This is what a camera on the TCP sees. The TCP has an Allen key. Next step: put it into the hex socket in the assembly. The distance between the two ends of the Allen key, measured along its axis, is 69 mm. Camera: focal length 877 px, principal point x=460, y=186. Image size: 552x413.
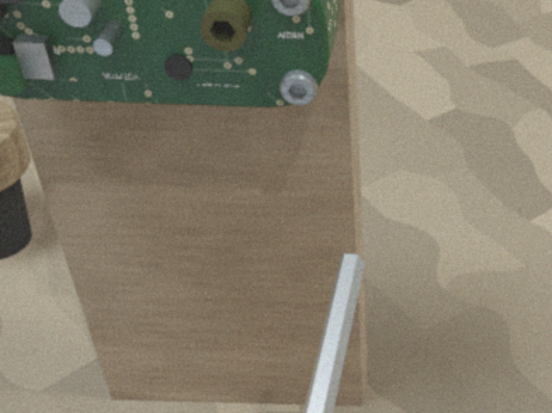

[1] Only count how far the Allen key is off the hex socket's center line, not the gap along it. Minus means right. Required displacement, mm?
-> 28.4 mm
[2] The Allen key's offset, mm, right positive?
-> 28.4 mm
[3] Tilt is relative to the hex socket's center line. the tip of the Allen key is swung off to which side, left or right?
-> right
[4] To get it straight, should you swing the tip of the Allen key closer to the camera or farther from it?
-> farther
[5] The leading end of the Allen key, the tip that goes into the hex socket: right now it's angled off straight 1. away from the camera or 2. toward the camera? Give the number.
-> 2
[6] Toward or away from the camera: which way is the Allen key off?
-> Away from the camera
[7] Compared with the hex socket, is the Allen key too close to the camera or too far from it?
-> Too far
